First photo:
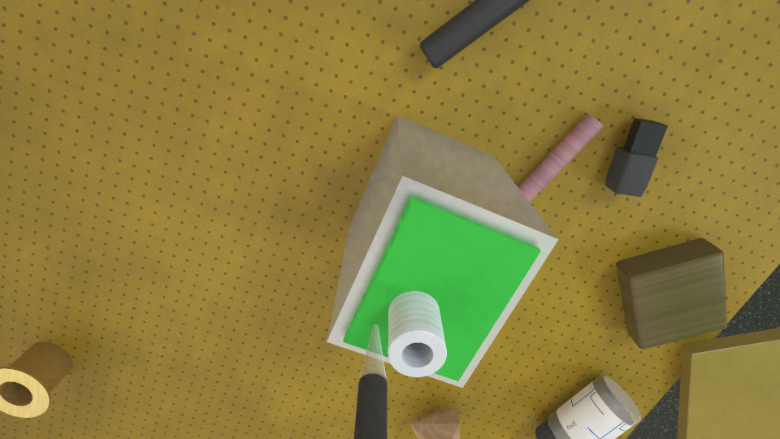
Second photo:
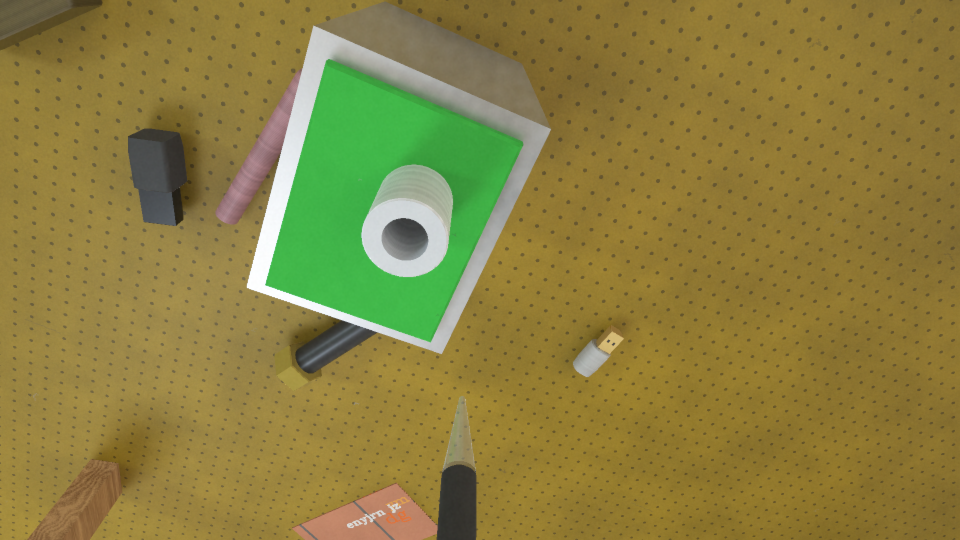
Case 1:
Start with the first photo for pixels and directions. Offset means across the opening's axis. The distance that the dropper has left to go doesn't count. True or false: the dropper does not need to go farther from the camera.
False

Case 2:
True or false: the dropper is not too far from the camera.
True

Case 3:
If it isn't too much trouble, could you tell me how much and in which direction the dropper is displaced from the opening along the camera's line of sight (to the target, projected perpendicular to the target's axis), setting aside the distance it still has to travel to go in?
27.1 mm toward the camera

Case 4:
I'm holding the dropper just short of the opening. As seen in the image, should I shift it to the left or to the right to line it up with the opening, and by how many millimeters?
To the right, 11.7 mm

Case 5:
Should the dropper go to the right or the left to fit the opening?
It should go to the right.

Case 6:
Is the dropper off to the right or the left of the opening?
It's off to the left.
